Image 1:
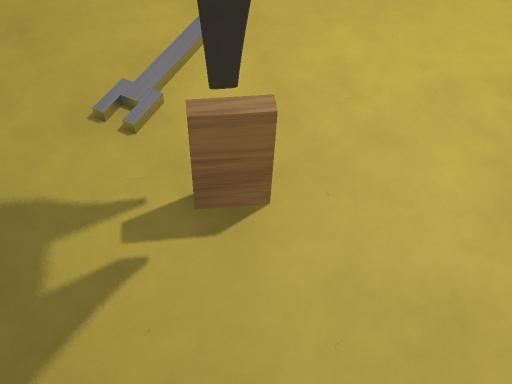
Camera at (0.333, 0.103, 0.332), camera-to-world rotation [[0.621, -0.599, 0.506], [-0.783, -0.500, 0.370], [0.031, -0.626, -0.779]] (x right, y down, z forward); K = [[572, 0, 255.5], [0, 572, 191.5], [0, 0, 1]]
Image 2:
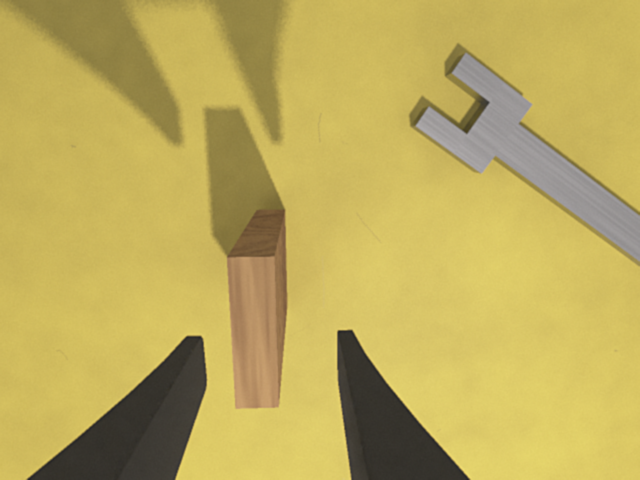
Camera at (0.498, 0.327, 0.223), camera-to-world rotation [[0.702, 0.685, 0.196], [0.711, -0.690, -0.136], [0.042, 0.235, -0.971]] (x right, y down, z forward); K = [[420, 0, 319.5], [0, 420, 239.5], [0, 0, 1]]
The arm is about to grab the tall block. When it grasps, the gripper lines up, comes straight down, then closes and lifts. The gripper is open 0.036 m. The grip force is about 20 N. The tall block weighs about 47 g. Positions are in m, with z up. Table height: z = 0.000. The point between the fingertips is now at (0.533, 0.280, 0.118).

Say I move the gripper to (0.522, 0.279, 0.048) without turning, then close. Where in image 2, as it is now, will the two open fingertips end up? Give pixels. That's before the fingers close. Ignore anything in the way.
(220, 261) and (304, 259)

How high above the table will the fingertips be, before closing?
0.048 m

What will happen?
It's held firmly, and lifts cleanly.

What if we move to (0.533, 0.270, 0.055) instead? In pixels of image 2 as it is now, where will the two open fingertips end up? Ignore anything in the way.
(221, 299) and (307, 296)

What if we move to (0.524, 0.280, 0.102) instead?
(194, 314) and (312, 310)

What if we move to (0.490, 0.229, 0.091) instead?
(18, 337) and (129, 333)

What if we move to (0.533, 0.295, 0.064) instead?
(260, 265) and (352, 263)
